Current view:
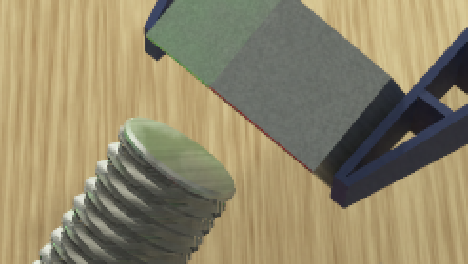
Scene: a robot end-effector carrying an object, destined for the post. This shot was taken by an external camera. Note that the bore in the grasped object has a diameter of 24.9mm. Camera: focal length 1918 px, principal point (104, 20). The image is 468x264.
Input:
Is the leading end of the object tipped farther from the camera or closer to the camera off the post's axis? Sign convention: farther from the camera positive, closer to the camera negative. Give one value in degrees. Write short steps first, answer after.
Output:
If it were straight, the object would be seen about 75° from end-on
It's seen about 90° from end-on
Its tail end leans 90 - 75 = 15° farther from the camera, so its leading end points closer to the camera
So: -15
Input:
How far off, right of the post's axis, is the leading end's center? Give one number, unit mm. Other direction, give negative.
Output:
5.2
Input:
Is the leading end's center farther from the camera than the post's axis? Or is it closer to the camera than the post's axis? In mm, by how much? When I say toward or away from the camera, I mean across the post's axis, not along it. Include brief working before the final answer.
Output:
Leading end at (243, 117), post at (182, 154)
Gap along the axis ≈ 12.4 mm
Pushed straight on, it lands at (205, 173)
Its miss has a component of 3.5 px closer to the camera
Scale that way ≈ 1.69 px/mm
Offset = 3.5 / 1.69 = 2.1 mm
So: Closer, 2.1 mm
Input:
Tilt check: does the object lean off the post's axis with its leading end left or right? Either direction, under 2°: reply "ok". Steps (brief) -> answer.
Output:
Leading end at (243, 117)
20 mm back along its center line: (317, 27)
If it were straight, that would be at (307, 23)
The difference has a component of 11.5 px right
At about 5.86 px/mm, that's 11.5 / 5.86 = 2.0 mm
Its tail end leans asin(2.0 / 20) = 6° that way, so its leading end points left
So: Left
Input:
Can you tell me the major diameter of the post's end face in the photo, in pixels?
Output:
124 px
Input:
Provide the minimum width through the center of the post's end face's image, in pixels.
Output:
36 px
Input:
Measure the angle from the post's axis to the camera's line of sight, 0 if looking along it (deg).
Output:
73°
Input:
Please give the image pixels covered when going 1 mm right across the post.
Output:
5.7
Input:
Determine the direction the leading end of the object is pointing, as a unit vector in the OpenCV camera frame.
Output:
[-0.64, 0.77, 0.00]
